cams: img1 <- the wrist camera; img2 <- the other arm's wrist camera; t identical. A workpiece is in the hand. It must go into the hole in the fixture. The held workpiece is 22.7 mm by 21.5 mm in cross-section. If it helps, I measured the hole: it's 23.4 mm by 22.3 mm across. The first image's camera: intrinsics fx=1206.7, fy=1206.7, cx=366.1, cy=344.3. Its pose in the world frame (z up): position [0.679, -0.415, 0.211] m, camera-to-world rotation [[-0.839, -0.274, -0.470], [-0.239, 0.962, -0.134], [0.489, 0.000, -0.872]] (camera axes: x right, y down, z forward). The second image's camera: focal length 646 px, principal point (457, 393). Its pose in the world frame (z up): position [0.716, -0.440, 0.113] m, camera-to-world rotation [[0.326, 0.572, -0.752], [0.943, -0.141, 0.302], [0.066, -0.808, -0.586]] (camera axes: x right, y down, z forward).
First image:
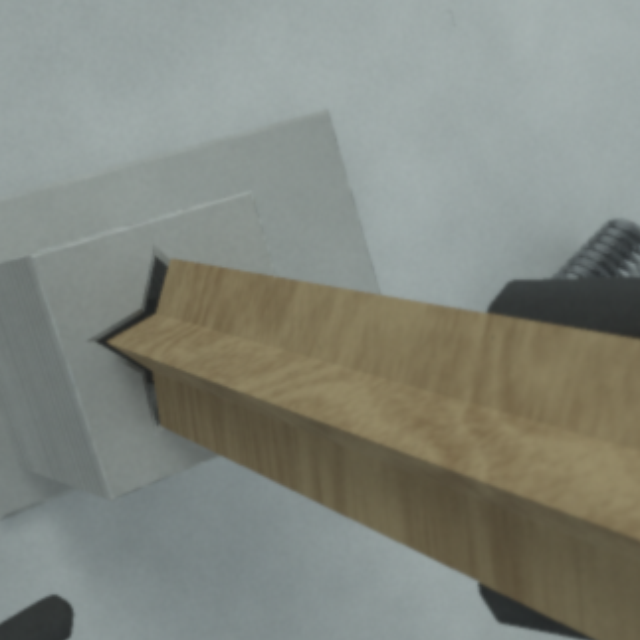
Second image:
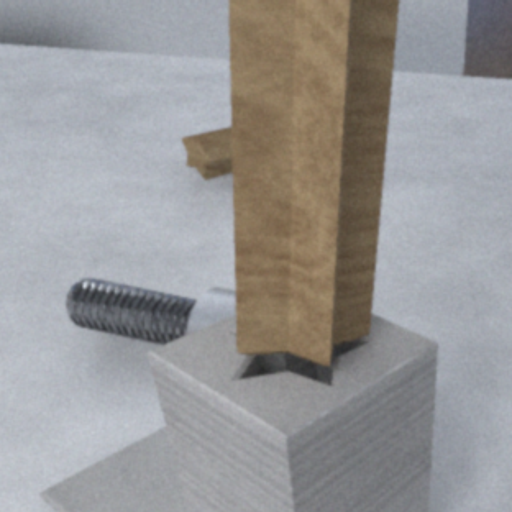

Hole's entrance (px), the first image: (184, 340)
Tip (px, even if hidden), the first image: (188, 342)
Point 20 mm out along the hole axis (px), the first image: (242, 340)
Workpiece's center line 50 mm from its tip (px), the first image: (384, 404)
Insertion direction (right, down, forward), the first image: [-0.49, 0.00, 0.87]
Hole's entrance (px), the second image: (298, 346)
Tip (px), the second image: (298, 338)
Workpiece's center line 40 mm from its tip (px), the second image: (305, 71)
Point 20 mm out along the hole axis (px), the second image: (287, 231)
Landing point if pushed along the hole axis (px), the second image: (298, 345)
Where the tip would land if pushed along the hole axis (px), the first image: (185, 342)

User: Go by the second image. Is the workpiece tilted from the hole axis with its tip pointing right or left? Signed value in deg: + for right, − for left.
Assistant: -6

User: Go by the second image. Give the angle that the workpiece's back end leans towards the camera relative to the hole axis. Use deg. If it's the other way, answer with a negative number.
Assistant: -5

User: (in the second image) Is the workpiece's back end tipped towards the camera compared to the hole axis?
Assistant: No

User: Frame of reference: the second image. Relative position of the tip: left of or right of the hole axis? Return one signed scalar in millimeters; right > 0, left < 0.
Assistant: 0.1

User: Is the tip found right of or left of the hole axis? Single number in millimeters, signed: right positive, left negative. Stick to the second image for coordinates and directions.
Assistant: 0.1

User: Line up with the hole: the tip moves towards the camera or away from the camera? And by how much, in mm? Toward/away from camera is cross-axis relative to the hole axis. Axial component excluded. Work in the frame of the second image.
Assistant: Towards, 0.1 mm
